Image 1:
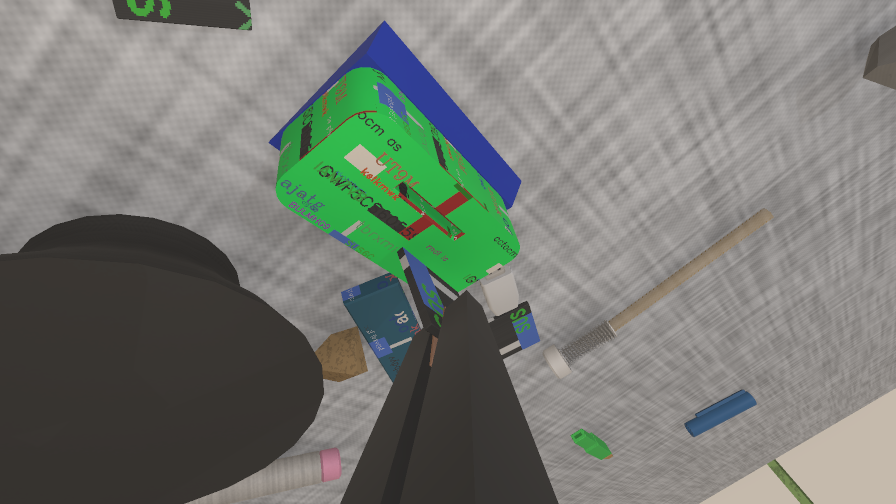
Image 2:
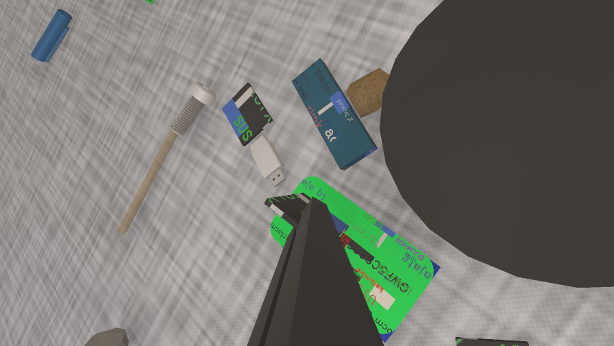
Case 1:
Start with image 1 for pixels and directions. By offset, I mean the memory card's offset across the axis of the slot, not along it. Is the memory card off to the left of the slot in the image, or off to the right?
It's off to the left.
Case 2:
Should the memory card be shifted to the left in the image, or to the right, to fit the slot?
It should be shifted to the right.
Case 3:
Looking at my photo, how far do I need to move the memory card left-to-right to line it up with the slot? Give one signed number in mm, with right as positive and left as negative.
+3.7 mm
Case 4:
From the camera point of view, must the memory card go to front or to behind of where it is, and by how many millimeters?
To front, 18.7 mm
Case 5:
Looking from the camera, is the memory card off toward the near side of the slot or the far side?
Far side
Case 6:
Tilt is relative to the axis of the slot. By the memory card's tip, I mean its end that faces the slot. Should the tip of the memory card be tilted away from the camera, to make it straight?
No
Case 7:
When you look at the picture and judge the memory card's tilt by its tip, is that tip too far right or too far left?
The tip is too far left.
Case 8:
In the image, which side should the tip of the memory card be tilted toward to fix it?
Right
